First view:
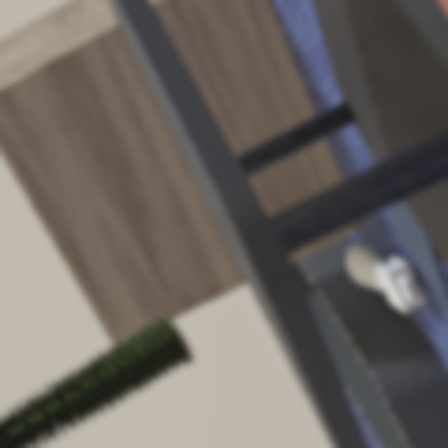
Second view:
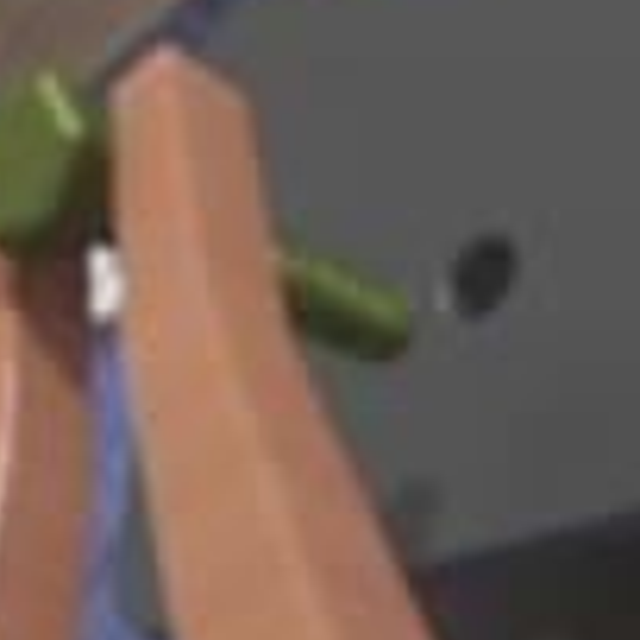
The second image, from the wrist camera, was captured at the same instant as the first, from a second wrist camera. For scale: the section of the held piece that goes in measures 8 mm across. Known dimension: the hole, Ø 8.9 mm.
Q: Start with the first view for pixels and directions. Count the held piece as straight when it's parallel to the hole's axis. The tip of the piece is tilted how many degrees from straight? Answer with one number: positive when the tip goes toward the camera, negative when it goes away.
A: -14°

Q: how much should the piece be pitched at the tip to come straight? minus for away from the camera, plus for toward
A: +14°

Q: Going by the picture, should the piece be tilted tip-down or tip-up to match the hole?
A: tip-down

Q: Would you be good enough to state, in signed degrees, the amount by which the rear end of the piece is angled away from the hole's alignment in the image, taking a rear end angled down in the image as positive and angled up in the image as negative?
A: +5°

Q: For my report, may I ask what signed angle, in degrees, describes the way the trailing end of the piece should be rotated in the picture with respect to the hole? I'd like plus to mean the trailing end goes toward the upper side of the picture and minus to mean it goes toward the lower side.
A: +5°

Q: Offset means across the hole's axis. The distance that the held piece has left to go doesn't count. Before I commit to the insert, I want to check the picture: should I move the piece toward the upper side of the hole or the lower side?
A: Move it toward the upper side in the picture.

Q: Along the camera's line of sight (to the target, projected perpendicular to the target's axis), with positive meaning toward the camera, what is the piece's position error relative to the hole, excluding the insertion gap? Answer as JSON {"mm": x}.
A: {"mm": 7}

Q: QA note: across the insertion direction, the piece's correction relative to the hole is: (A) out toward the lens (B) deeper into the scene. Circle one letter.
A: B
